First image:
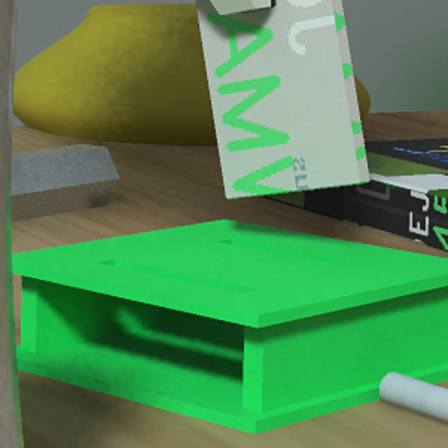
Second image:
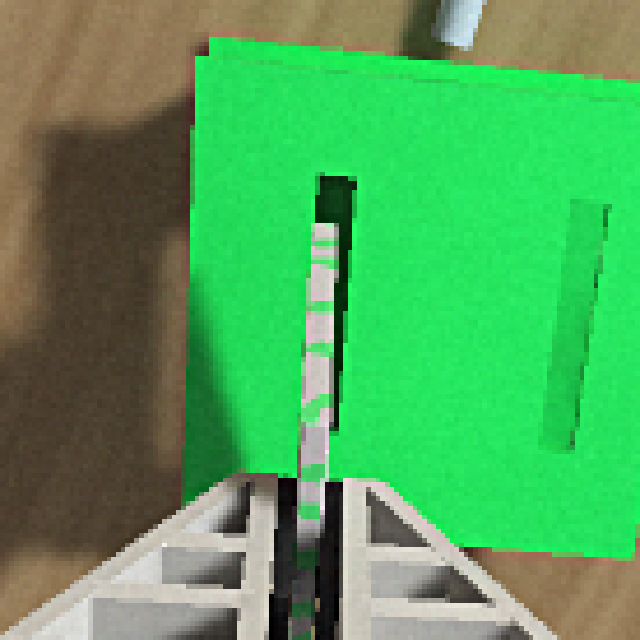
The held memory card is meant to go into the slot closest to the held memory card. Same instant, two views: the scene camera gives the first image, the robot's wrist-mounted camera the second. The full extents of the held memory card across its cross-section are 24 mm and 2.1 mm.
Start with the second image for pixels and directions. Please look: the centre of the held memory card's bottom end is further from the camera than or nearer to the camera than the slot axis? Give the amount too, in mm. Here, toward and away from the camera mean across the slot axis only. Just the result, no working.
Further, 1 mm

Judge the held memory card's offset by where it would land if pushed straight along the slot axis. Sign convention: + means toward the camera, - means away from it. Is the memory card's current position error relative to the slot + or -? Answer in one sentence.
The error is -.

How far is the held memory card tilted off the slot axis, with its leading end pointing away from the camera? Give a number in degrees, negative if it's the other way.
-12.3

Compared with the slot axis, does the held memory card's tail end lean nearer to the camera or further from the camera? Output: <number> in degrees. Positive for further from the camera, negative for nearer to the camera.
+12.3

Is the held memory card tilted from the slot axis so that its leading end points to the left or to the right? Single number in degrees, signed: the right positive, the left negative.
-1.7

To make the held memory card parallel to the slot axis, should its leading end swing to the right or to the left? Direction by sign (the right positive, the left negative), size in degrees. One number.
+1.7
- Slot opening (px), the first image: [294, 253]
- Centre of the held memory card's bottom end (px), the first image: [296, 191]
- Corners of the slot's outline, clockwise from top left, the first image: [215, 241], [232, 238], [378, 265], [361, 269]
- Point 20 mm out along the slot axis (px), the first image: [298, 108]
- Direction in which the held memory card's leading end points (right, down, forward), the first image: [0.15, 0.99, -0.04]
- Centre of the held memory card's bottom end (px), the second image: [316, 341]
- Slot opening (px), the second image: [327, 308]
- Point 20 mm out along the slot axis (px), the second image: [321, 376]
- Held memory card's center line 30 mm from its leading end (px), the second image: [307, 537]
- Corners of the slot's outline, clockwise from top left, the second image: [317, 174], [356, 178], [337, 433], [300, 430]
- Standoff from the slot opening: 8 mm
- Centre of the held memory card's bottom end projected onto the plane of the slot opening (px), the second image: [319, 314]
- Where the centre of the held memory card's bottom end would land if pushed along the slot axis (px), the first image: [294, 252]

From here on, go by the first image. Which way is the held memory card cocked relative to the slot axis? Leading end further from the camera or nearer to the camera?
Nearer

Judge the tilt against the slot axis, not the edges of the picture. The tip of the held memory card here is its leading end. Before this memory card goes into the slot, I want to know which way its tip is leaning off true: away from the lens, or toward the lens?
Toward the lens
